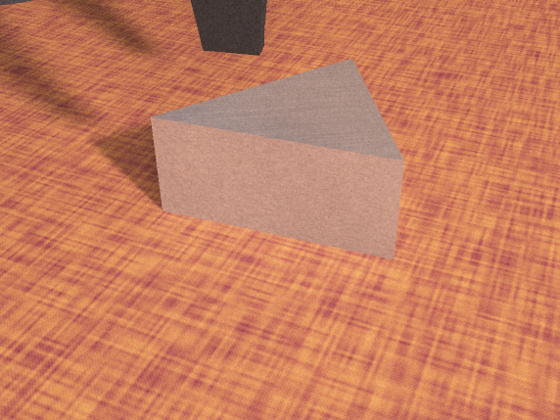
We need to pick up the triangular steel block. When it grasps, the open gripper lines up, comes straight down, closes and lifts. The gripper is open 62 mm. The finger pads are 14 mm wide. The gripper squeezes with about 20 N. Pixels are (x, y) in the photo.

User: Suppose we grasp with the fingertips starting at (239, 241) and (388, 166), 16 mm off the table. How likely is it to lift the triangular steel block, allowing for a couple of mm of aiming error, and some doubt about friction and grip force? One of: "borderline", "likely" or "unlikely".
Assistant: unlikely
